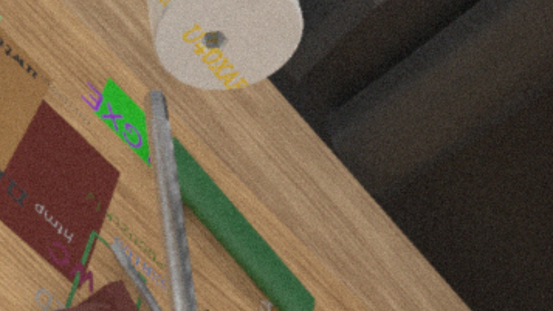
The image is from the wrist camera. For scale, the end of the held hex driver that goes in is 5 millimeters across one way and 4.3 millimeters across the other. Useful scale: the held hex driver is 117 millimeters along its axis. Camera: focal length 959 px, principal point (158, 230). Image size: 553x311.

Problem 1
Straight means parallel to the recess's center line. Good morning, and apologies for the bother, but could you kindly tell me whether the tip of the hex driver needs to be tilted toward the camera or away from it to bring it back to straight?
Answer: Toward

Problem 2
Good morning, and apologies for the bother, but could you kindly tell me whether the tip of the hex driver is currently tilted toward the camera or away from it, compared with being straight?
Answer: Away

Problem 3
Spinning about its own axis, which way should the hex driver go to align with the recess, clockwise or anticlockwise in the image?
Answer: It should go anticlockwise.

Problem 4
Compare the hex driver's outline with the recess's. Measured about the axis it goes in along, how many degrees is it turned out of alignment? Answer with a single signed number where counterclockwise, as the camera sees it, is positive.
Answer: -11 degrees

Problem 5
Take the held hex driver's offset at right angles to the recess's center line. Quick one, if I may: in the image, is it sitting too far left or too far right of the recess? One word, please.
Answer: left

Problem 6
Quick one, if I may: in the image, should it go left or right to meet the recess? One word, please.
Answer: right

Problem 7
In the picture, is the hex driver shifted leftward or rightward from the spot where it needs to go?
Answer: It's shifted leftward.

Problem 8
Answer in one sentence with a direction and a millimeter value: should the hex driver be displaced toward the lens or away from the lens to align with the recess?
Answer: It should be displaced 11.4 mm toward the lens.

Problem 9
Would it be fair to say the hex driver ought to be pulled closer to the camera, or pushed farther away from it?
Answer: pulled
